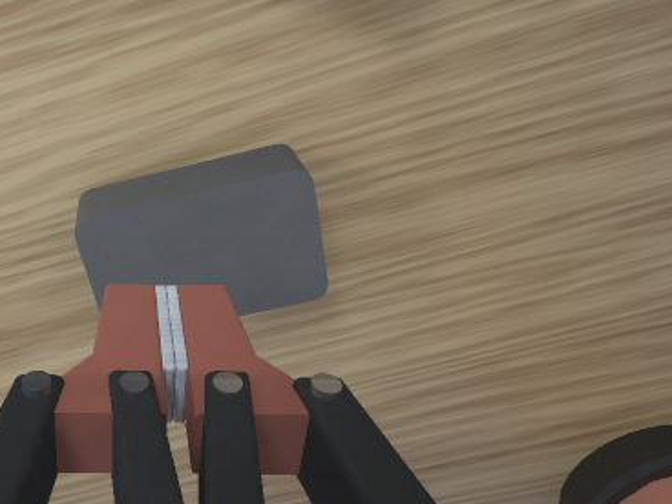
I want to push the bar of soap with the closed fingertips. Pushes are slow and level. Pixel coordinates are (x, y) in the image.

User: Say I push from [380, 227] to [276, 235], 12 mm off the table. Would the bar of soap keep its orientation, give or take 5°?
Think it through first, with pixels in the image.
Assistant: In the image, it goes mostly left.
The center of mass is at [199, 244].
The push's line passes through the center of mass.
Pushing left, through the center of mass, slides it with almost no turn.
Answer: Yes
